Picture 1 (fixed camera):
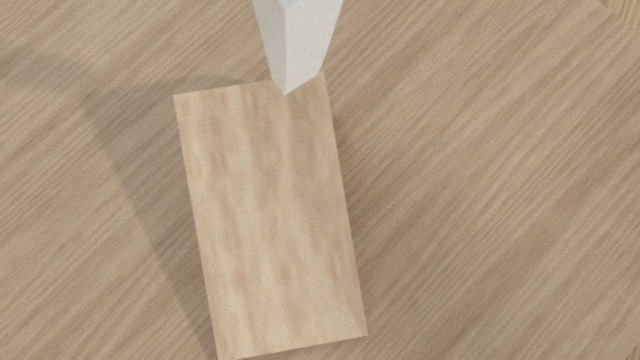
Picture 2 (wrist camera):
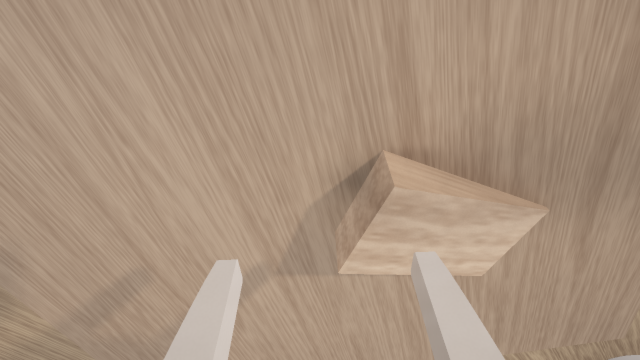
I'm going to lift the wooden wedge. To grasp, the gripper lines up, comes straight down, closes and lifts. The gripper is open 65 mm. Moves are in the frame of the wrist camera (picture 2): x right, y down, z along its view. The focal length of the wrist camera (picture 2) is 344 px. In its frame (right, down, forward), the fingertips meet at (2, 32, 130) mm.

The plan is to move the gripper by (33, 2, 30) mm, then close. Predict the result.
The fingers miss it, and close on air.

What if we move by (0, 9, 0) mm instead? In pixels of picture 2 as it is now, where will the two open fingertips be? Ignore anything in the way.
(240, 293) and (412, 286)

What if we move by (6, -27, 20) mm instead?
(263, 195) and (412, 189)

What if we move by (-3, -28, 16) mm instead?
(242, 194) and (396, 187)

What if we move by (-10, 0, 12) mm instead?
(221, 260) and (379, 254)

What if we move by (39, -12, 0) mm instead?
(342, 237) and (515, 230)

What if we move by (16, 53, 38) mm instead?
(290, 357) and (423, 352)
